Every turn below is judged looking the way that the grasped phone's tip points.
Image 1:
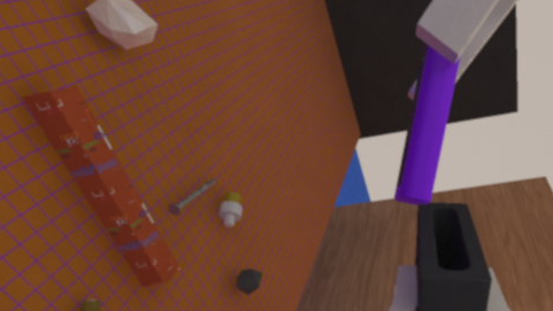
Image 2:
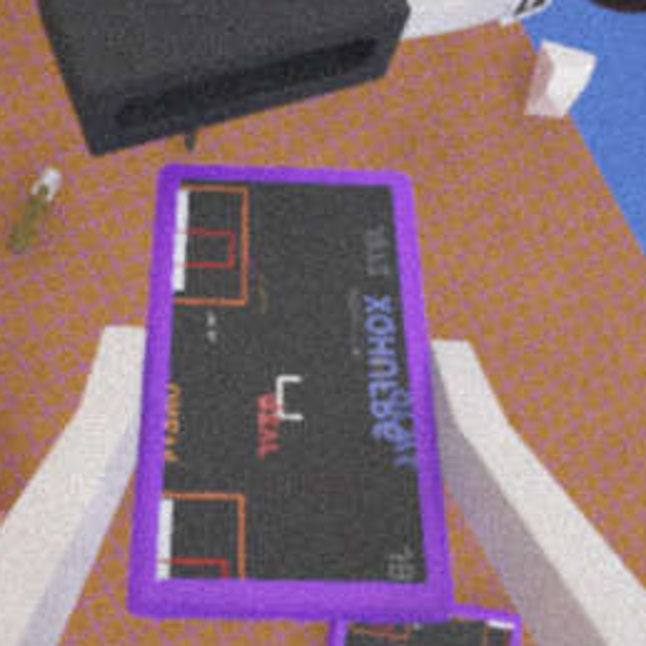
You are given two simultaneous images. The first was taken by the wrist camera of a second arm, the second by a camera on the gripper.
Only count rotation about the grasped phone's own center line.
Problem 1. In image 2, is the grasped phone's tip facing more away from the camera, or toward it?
away
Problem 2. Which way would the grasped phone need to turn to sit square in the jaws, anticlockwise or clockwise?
clockwise
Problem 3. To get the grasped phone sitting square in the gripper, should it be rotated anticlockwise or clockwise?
clockwise
